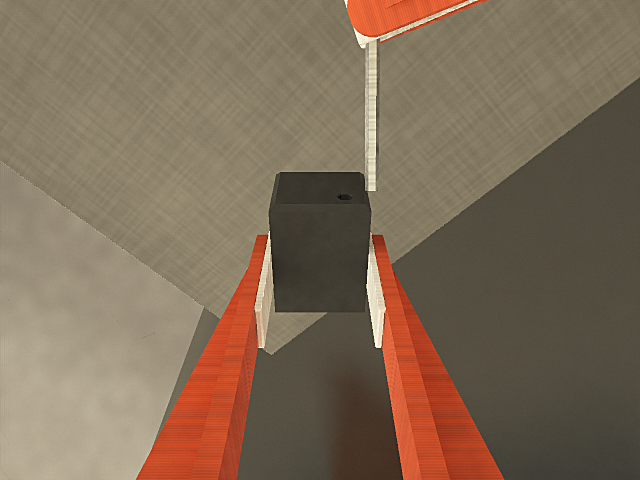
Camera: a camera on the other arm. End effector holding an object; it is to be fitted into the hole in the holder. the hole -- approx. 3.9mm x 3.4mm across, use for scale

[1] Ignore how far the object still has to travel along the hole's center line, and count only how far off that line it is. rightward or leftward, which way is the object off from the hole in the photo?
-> rightward

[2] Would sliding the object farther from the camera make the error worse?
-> No

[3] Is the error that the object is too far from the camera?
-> No

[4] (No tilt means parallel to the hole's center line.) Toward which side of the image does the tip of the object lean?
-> Right

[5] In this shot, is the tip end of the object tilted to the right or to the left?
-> It's tilted to the right.

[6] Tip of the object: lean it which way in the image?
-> Left

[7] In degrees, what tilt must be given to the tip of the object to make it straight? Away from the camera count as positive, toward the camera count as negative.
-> +16°

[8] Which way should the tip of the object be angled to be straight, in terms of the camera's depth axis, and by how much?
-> Away from the camera, 16°
